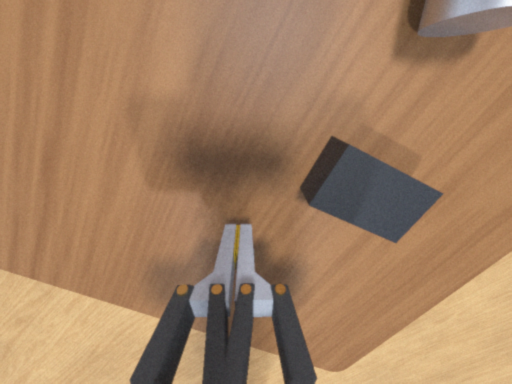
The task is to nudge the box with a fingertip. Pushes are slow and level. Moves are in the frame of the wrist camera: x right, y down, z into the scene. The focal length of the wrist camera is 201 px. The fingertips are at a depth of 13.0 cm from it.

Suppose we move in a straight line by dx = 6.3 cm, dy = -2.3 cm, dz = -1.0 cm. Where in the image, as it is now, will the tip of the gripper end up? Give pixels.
(343, 198)

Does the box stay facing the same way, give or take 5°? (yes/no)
no

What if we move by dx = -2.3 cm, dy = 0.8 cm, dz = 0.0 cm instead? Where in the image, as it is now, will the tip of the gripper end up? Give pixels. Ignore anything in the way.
(203, 245)

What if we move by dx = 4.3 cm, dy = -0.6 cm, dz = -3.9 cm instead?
(325, 238)

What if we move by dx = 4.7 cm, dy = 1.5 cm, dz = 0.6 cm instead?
(309, 253)

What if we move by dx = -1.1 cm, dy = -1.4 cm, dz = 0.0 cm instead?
(222, 211)
